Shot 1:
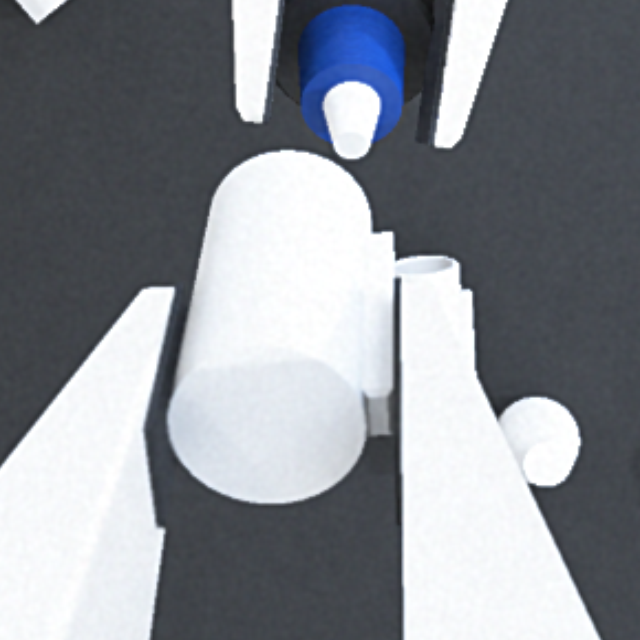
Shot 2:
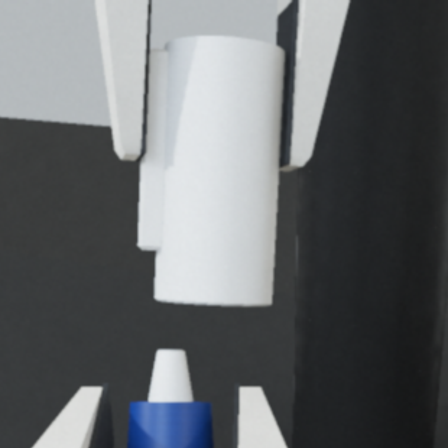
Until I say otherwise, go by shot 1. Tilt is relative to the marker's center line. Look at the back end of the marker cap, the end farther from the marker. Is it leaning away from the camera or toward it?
Toward it

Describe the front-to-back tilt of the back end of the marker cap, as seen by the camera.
Leaning toward the camera

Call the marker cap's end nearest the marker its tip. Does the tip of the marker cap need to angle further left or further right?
Further left

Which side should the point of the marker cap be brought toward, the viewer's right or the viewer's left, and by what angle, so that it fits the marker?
The viewer's left, 2°

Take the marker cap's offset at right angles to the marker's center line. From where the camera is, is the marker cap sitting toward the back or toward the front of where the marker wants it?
back

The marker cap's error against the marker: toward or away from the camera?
Away

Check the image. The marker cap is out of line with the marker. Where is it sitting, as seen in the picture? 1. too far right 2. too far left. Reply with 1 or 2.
2

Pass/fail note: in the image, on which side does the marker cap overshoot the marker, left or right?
Left

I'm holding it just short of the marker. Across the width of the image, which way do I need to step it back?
To the right.
